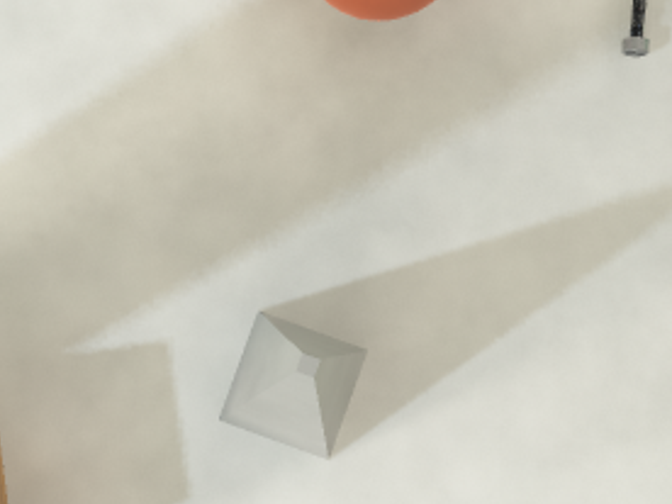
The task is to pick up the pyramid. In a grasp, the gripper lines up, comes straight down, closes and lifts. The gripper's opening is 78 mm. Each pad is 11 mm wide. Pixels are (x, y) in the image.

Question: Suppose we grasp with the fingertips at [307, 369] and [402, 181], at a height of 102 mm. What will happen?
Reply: A finger hits the pyramid on the way in.
